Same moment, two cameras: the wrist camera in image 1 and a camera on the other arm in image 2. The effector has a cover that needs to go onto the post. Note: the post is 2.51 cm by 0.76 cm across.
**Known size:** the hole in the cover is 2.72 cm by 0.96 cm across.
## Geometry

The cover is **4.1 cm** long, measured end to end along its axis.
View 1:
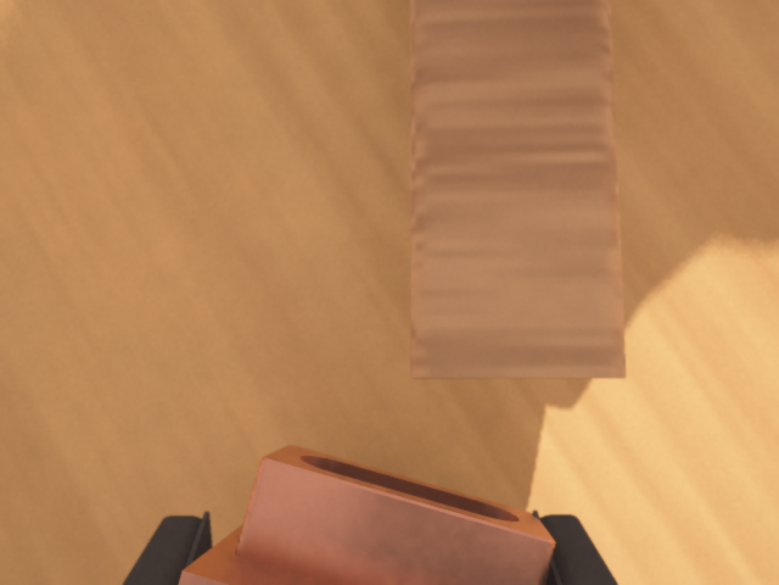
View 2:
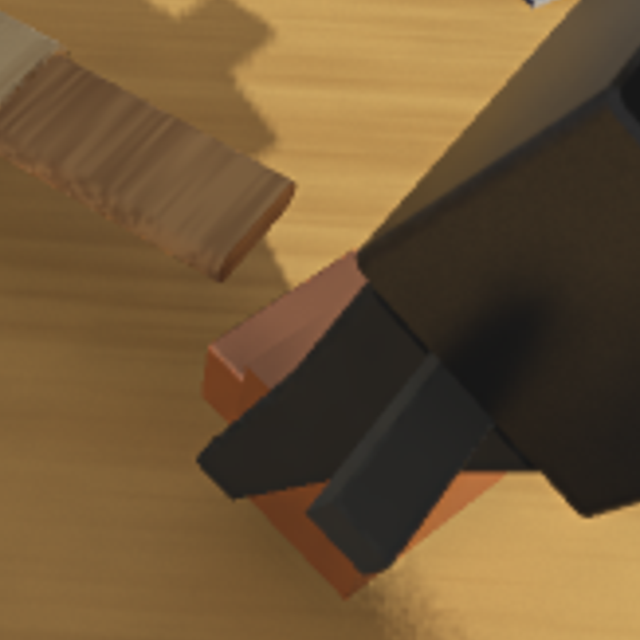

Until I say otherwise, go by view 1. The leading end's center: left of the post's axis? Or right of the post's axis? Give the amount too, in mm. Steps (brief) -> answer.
Leading end at (408, 487), post at (516, 378)
Gap along the axis ≈ 13.0 mm
Pushed straight on, it lands at (408, 378)
Its miss has a component of 108.6 px left
Scale that way ≈ 8.34 px/mm
Offset = 108.6 / 8.34 = 13.0 mm
Answer: left, 13.0 mm
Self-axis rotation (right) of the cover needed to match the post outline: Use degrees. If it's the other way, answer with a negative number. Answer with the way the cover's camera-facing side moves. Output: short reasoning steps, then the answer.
Across its leading end, its midline runs from (275, 449) to (546, 526)
Matched to the post, that would run from (276, 449) to (546, 527)
So it's rolled about 1° right
Answer: -1
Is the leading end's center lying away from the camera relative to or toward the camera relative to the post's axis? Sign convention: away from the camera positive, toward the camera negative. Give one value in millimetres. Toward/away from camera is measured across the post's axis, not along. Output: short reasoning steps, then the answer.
View 1: leading end at (408, 487), post at (516, 378)
View 2: leading end at (278, 321), post at (257, 231)
Let g be the gap along the axis, d the offset away from view 1's camera, and s the offset to the right in view 1
s ≈ -13.0 mm
In view 1 it looks 13.0 mm out along the axis: 1.0 g + 0.01 d = 13.0
In view 2 it looks 11.5 mm across the axis (down is positive): 0.57 d - 0.82 s = 11.5
Solving: g = 13.0 mm, d = 1.5 mm
Answer: 1.5
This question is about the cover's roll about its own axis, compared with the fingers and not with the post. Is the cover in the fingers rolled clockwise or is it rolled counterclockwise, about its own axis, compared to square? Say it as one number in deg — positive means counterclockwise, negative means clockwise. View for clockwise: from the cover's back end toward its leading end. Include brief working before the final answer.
Across its leading end, its midline runs from (275, 449) to (546, 526)
Square in the fingers, that would run from (273, 450) to (543, 523)
So it's rolled about 5° counterclockwise
Answer: 5
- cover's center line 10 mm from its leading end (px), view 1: (386, 570)
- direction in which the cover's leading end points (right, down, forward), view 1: [0.26, -0.96, 0.10]
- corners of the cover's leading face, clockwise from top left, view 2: (207, 344), (357, 244), (341, 301), (199, 397)
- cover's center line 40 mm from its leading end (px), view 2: (446, 484)
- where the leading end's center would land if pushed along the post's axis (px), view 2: (215, 285)
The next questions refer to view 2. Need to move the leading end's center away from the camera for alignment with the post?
yes
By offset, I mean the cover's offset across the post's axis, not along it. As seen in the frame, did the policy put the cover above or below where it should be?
Below
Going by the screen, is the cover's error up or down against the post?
The error is down on the screen.
